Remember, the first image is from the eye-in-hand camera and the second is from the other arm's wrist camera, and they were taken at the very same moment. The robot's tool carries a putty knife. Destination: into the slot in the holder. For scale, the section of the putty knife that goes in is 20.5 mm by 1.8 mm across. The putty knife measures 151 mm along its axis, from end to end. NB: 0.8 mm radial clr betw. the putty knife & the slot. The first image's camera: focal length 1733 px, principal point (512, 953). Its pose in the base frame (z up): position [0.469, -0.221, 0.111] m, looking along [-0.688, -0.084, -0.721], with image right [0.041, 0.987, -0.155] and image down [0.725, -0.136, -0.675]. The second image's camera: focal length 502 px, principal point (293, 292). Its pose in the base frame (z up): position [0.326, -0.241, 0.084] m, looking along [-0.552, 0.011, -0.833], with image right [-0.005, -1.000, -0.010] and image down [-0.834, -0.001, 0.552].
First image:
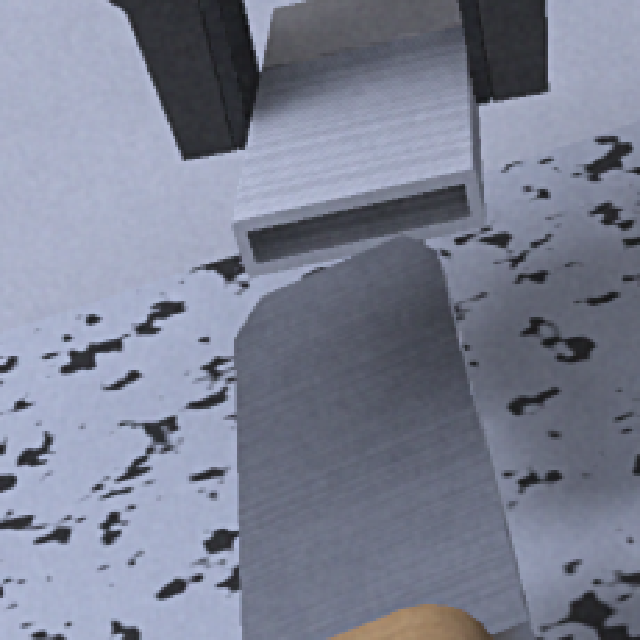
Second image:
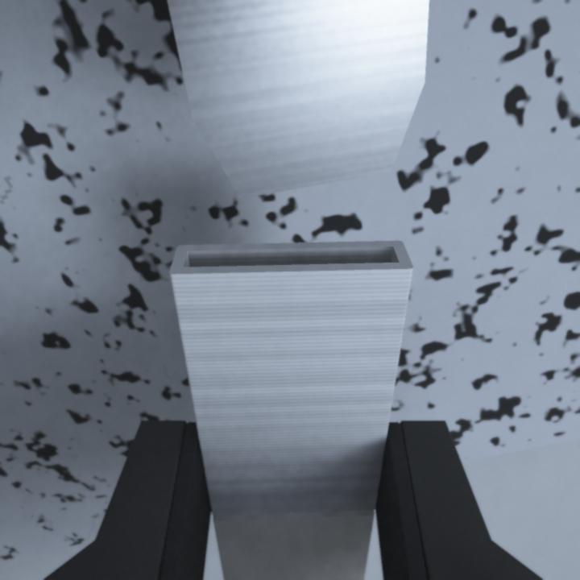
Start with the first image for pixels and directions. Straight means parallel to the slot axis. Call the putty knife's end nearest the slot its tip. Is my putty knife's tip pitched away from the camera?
Yes.
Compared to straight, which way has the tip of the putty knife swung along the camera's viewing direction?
Away from the camera
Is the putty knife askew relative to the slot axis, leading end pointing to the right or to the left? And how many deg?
left, 5 deg
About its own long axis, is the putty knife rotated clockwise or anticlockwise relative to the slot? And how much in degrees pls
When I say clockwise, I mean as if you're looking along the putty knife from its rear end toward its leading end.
anticlockwise, 9 deg
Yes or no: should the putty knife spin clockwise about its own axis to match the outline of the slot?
yes
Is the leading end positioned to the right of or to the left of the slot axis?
left
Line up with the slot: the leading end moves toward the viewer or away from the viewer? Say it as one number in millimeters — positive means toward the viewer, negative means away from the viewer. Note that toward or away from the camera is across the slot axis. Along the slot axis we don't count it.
1.4
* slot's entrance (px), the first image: (358, 224)
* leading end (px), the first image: (333, 269)
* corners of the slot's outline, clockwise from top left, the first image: (246, 231), (464, 183), (471, 216), (256, 263)
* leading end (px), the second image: (315, 183)
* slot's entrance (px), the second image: (291, 256)
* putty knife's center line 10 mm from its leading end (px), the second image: (307, 73)
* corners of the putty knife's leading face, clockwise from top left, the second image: (239, 194), (387, 169), (391, 172), (240, 198)
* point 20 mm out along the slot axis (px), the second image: (289, 45)
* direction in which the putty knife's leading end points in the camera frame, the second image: [0.10, 0.81, 0.58]
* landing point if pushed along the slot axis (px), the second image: (314, 252)
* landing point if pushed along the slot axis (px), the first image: (336, 236)
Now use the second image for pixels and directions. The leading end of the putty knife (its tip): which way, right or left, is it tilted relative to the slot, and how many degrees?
Right, 5°
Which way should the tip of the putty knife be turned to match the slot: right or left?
Left
